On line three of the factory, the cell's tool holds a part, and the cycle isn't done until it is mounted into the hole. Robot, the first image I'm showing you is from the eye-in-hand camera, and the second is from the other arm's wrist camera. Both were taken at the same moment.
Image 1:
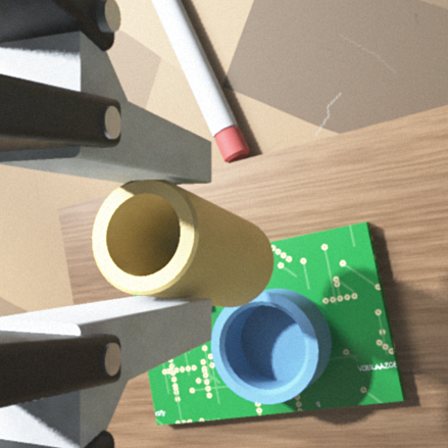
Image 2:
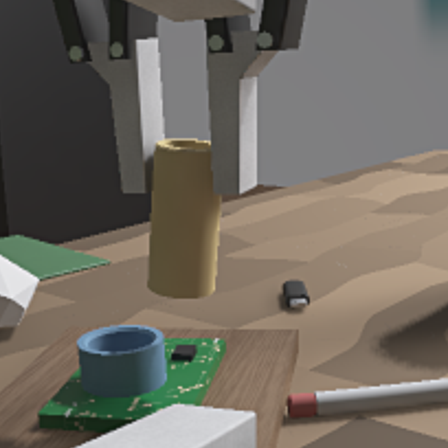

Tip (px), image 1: (230,262)
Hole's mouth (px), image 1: (262,348)
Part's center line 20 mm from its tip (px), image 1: (199,252)
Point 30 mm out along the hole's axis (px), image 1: (222,365)
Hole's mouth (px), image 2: (120,339)
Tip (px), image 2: (181,287)
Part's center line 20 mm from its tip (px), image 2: (184,229)
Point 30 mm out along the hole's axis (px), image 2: (112,255)
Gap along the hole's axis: 0.0198 m
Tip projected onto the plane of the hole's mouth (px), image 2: (184,343)
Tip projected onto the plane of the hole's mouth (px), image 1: (255,260)

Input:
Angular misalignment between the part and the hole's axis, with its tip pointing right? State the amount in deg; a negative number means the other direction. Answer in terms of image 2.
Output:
-7

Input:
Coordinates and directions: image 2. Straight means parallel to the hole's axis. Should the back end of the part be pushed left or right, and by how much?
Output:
Left, 7°

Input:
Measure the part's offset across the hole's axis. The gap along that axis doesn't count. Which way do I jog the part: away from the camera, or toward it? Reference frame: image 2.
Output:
away

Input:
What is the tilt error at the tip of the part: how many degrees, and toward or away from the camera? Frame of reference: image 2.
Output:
4° away from the camera

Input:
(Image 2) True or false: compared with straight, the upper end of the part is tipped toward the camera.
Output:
True

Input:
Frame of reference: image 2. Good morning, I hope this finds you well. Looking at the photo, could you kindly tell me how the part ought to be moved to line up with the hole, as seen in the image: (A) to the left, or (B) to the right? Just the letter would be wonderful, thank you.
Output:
A

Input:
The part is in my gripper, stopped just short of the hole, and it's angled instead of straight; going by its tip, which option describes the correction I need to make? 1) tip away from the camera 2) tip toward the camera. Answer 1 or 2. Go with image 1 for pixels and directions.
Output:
2

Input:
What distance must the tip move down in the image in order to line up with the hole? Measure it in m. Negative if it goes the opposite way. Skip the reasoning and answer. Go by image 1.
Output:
0.0233

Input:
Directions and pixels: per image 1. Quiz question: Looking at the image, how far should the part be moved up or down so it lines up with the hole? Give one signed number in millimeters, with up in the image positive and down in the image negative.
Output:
-23.3 mm
